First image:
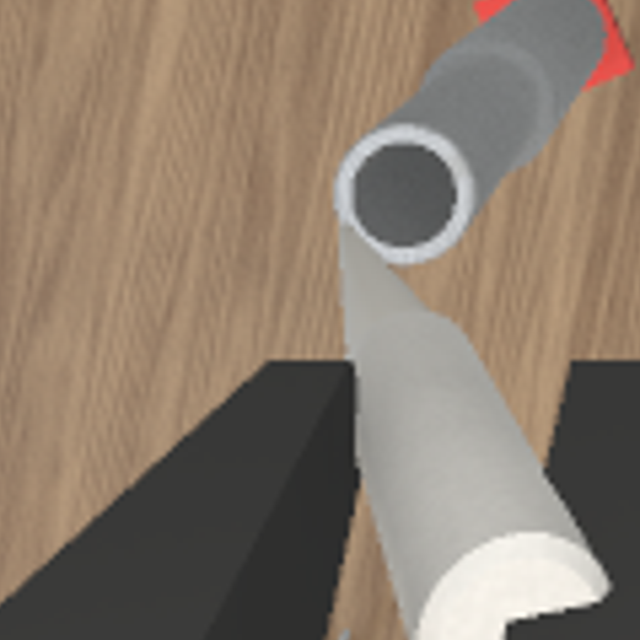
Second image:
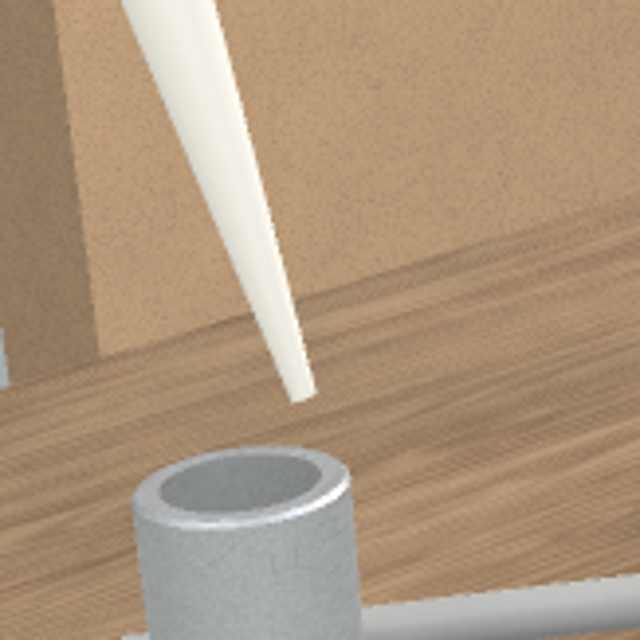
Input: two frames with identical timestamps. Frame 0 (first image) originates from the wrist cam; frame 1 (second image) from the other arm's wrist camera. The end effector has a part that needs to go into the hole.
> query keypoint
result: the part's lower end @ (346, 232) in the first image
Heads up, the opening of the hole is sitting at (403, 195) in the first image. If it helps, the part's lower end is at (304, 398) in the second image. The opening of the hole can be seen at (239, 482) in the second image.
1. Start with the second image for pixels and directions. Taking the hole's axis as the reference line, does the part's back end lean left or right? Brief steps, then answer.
Tip at (304, 398)
20 mm back along its center line: (213, 133)
If it were straight, that would be at (279, 122)
The difference has a component of 66.4 px left
At about 14.33 px/mm, that's 66.4 / 14.33 = 4.6 mm
Its back end leans asin(4.6 / 20) = 13° that way, so its tip points right
Final answer: left
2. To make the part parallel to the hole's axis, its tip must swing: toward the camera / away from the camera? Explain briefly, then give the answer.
If it were straight, the part would be seen about 72° from end-on
It's seen about 86° from end-on
Its back end leans 86 - 72 = 14° away from the camera, so its tip points toward the camera
Final answer: away
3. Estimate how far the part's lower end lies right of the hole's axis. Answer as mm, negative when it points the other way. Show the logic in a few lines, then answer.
Tip at (304, 398), hole at (239, 482)
Gap along the axis ≈ 6.6 mm
Pushed straight in, it lands at (311, 483)
Its miss has a component of 71.6 px right
Scale that way ≈ 13.4 px/mm
Offset = 71.6 / 13.4 = 5.3 mm
Final answer: +5.3
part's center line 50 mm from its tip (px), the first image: (403, 365)
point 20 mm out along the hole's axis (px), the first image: (362, 239)
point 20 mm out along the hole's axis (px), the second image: (212, 220)
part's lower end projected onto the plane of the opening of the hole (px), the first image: (360, 217)
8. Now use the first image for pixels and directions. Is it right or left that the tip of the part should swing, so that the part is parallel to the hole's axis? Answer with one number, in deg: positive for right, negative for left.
+19
